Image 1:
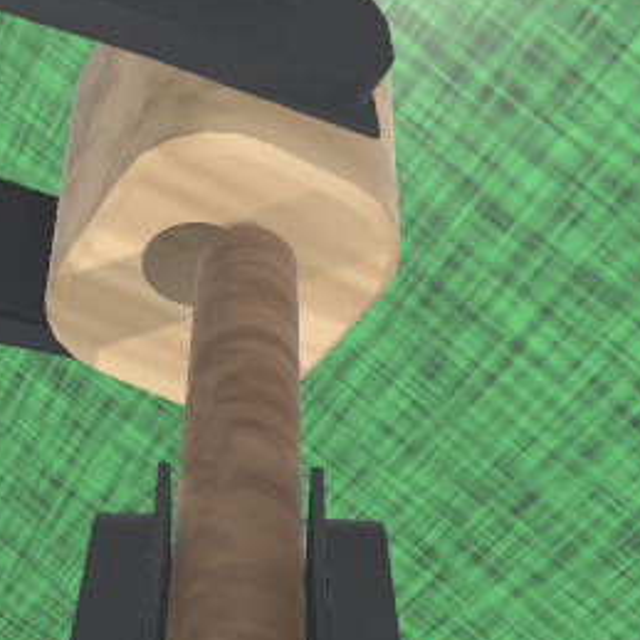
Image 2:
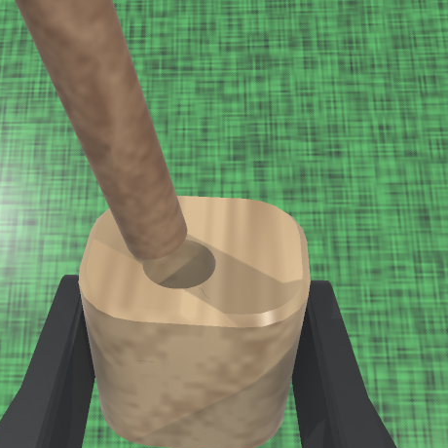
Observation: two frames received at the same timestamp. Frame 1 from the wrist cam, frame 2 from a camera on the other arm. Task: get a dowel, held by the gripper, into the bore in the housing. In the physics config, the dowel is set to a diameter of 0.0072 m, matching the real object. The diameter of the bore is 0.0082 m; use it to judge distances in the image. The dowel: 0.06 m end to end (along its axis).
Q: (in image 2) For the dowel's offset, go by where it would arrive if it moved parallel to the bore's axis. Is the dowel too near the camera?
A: No

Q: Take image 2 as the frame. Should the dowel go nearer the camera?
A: Yes
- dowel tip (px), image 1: x=247, y=271
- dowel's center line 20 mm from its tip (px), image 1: x=242, y=431
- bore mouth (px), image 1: x=198, y=265
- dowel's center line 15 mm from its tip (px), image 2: x=114, y=128
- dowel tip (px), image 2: x=156, y=235
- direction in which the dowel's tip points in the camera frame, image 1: [0.04, -0.62, 0.79]

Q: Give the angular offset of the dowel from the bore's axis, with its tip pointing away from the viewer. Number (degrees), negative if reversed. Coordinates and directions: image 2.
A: 6

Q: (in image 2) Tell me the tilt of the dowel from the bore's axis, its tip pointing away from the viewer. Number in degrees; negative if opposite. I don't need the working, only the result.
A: 6
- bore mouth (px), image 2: x=179, y=263

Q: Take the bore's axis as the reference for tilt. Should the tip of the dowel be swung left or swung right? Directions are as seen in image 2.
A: It should be swung left.

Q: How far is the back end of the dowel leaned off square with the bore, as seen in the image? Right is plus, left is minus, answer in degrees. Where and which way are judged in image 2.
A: -13°
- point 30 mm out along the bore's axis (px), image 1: x=179, y=607

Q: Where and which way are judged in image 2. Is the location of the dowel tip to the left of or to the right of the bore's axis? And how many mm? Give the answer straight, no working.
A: 2.5 mm left
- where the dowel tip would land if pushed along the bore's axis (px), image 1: x=247, y=254
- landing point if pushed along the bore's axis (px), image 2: x=157, y=247
